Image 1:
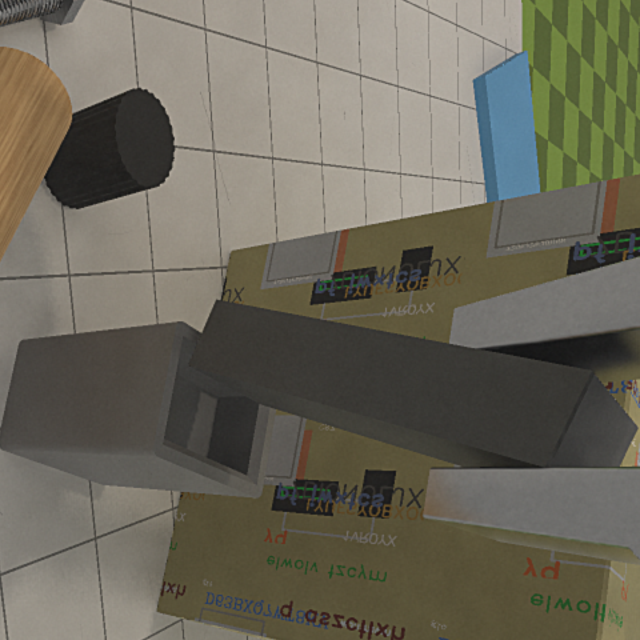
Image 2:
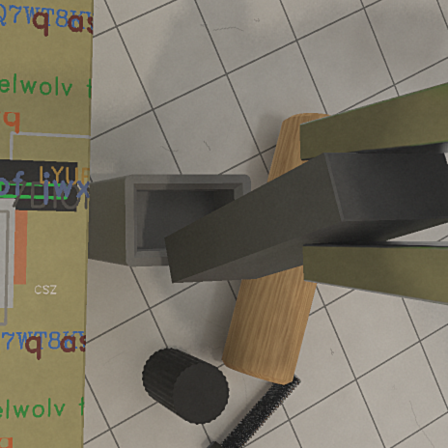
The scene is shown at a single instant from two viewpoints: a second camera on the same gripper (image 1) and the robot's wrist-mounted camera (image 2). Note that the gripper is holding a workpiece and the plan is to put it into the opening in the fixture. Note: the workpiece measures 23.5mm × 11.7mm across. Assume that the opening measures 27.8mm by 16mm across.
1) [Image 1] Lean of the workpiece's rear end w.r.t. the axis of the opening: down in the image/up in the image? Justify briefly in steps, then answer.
Tip at (239, 354)
50 mm back along its center line: (555, 435)
If it were straight, that would be at (590, 329)
The difference has a component of 104.2 px down in the image
At about 7.95 px/mm, that's 104.2 / 7.95 = 13.1 mm
Its rear end leans asin(13.1 / 50) = 15° that way, so its tip points up in the image
Answer: Down
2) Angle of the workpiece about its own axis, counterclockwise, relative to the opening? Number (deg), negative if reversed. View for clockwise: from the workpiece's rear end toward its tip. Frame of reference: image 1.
1
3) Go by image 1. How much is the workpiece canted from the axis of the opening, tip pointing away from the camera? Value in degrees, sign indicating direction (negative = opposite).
6
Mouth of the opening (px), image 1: (222, 415)
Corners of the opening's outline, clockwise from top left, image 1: (186, 347), (267, 395), (254, 476), (169, 438)
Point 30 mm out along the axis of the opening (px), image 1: (396, 414)
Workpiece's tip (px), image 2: (209, 258)
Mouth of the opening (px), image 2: (189, 219)
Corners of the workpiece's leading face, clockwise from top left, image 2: (163, 238), (246, 235), (255, 279), (171, 283)
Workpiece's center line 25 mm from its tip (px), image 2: (275, 232)
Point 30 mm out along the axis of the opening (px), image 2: (266, 219)
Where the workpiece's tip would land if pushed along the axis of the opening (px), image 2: (202, 257)
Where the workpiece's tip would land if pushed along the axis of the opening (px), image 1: (221, 356)
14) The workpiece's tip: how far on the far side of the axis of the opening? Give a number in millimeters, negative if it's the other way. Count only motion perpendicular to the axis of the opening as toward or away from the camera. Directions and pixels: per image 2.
4.2
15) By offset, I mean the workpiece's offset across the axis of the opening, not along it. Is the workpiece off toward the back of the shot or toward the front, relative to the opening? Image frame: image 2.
Toward the back
